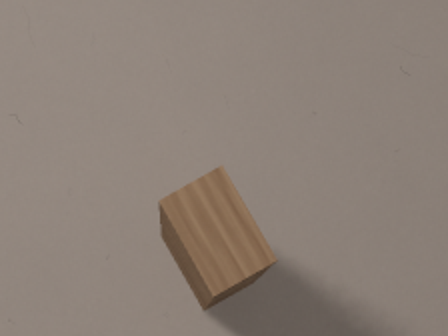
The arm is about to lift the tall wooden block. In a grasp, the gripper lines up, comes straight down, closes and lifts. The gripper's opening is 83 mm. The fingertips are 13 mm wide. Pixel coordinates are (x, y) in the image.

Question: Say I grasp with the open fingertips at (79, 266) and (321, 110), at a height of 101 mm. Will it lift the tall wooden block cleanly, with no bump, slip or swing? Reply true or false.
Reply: false
